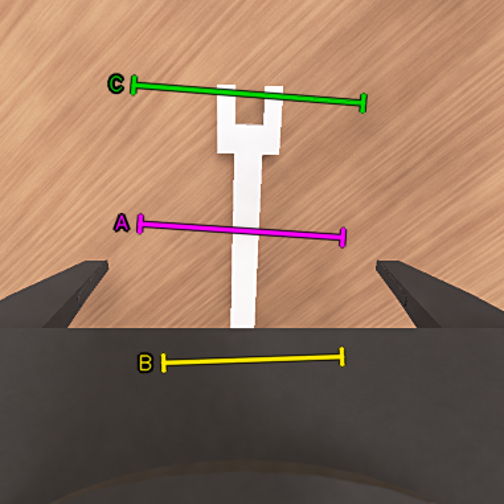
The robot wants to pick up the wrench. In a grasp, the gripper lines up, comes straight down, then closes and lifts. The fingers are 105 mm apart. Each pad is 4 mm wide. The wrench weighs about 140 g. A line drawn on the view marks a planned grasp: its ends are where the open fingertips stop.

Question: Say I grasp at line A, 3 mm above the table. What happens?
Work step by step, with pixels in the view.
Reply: Open fingertips: [140, 223] and [342, 237]
Way in: clear.
The fingers overlap it by 5 mm from their tips.
Width at the pads: 12 mm
Once gripped, the pads press on it head-on.
Weight: about 140 g
Center of mass: [245, 231], 0 mm horizontally from the middle of where it's gripped
The pads can hold that.
Answer: It's held firmly, and lifts cleanly.
